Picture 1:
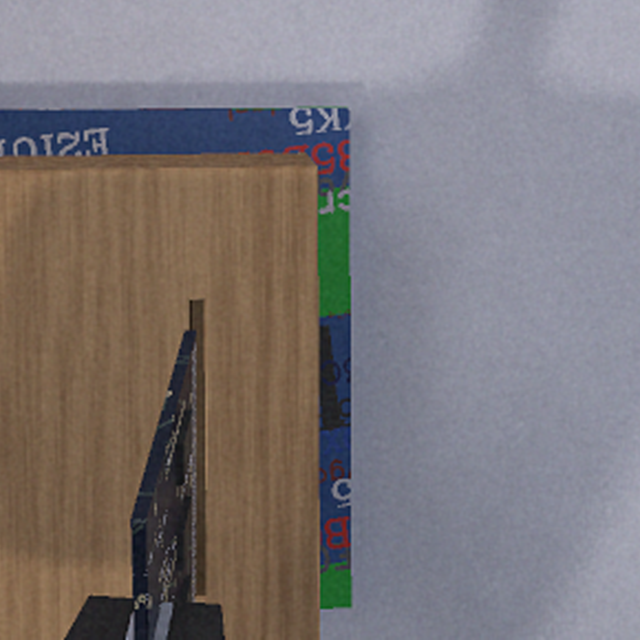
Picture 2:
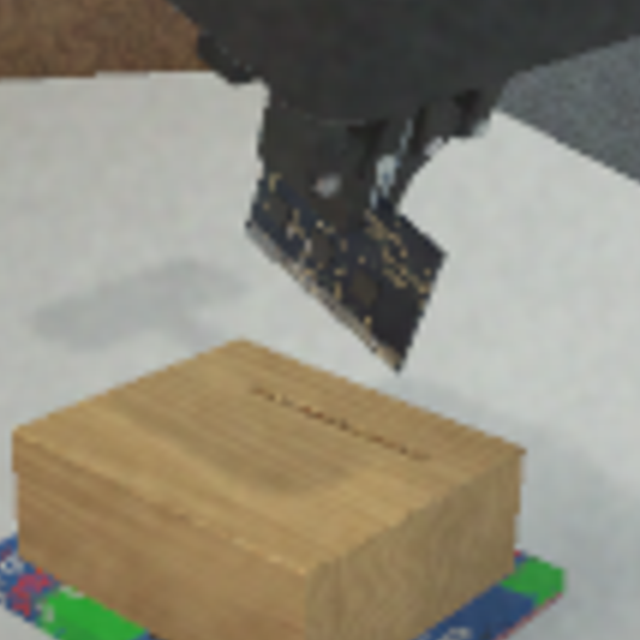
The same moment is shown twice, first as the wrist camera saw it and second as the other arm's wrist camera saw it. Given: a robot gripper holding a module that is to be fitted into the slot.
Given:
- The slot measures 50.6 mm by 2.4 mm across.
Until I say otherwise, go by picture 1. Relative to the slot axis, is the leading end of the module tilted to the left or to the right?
Right
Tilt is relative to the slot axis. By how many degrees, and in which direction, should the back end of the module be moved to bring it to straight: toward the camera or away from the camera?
22°, toward the camera
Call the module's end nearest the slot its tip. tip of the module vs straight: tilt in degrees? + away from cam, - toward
-22°
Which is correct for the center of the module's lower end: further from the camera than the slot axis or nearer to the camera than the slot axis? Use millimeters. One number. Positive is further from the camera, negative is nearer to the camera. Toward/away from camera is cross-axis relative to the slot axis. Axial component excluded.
-6
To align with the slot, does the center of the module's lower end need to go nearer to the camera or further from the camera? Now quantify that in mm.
Further, 6 mm
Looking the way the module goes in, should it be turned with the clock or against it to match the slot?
Against it
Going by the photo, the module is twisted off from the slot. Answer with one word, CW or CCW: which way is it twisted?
CW
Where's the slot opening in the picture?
(198, 449)
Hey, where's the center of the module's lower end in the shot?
(190, 475)
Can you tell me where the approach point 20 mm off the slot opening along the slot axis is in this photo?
(192, 500)
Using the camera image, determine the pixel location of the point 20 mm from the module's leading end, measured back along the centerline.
(164, 594)
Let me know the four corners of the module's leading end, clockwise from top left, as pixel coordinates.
(184, 332), (197, 332), (195, 600), (185, 600)
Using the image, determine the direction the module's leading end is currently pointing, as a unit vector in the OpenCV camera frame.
[0.03, -0.39, 0.92]
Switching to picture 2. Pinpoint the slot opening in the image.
(335, 422)
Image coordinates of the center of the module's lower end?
(319, 301)
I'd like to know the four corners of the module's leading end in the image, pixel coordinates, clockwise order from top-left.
(244, 235), (249, 233), (399, 370), (394, 372)
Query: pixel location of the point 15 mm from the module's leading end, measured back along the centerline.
(337, 247)
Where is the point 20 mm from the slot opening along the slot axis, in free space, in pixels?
(339, 337)
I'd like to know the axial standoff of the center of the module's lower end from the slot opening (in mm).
26 mm
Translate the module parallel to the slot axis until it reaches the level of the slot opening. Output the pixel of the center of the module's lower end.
(314, 413)
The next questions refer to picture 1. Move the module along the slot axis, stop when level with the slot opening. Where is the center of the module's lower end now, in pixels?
(198, 413)
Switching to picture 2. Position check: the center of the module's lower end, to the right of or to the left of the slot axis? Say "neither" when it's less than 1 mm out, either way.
Left
